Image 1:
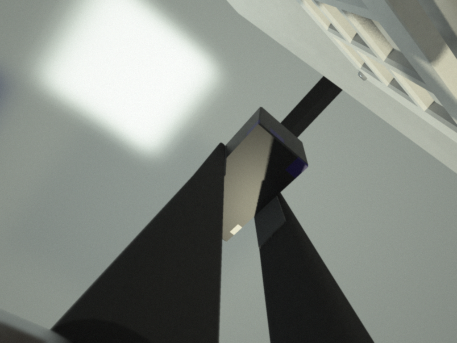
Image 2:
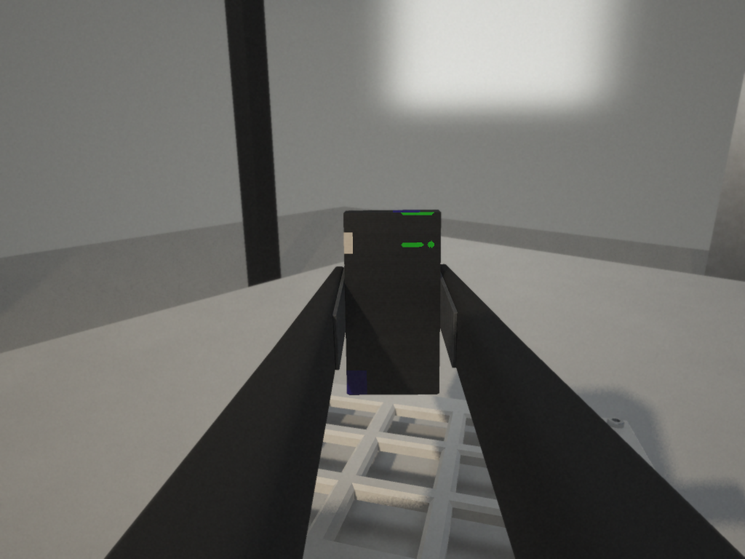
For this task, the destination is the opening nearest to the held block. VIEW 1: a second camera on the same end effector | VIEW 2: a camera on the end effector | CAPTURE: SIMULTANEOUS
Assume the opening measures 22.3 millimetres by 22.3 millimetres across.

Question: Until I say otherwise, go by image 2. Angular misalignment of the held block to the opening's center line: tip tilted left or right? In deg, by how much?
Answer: Right, 2°
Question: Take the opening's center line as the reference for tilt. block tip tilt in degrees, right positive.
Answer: 2
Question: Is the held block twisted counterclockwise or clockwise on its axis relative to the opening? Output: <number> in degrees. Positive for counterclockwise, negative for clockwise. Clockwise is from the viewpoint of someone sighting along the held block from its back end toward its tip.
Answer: 14
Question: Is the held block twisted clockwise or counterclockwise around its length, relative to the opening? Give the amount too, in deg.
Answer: Counterclockwise, 14°
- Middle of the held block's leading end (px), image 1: (283, 133)
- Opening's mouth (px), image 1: (381, 44)
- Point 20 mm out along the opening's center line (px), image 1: (329, 94)
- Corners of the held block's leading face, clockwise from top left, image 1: (262, 107), (302, 142), (308, 164), (260, 123)
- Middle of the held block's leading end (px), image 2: (391, 379)
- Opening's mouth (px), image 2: (382, 516)
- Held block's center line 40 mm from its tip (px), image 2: (390, 219)
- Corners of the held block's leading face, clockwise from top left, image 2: (353, 366), (427, 365), (436, 394), (349, 395)
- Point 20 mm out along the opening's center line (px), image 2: (384, 447)
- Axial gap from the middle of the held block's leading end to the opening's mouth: 38.9 mm
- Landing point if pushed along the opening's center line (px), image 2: (387, 517)
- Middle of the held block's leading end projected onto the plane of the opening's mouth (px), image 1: (379, 41)
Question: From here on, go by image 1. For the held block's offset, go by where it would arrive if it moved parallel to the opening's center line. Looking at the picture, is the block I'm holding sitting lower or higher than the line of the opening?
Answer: higher
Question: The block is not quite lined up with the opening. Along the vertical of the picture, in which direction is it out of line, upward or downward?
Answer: Upward
